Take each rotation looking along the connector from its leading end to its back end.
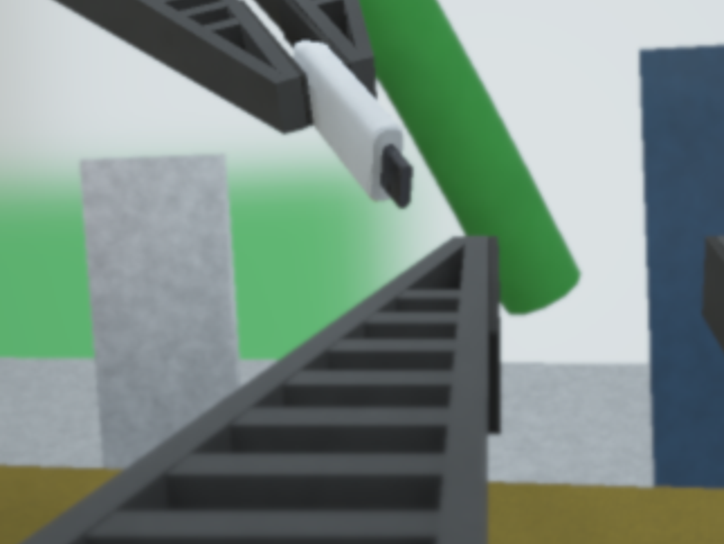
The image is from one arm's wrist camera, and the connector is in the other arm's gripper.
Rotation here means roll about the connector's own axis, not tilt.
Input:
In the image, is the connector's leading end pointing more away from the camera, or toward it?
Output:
Toward

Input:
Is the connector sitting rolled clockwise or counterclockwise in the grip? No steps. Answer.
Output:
Clockwise
